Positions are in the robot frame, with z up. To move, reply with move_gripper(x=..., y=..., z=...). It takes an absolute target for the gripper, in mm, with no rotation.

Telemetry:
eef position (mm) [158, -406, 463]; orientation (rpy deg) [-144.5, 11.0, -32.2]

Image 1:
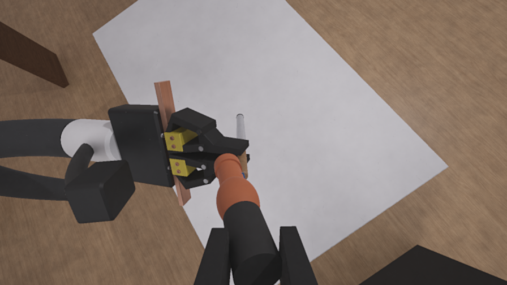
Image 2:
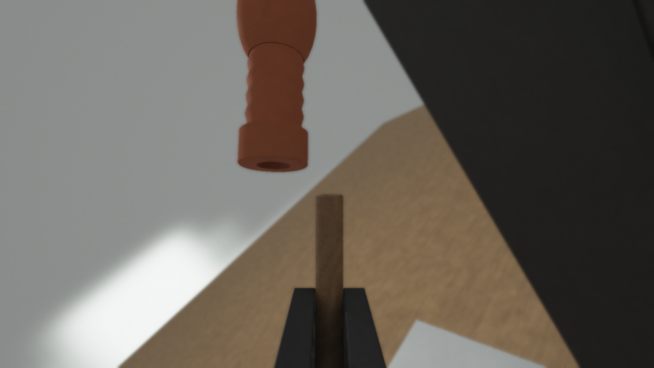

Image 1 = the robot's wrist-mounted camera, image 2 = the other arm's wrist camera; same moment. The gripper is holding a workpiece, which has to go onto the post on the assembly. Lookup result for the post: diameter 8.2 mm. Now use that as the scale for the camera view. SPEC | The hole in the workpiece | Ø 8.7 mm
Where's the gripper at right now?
[158, -406, 463]

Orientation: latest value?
[-144.5, 11.0, -32.2]

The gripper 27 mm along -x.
move_gripper(x=131, y=-406, z=463)
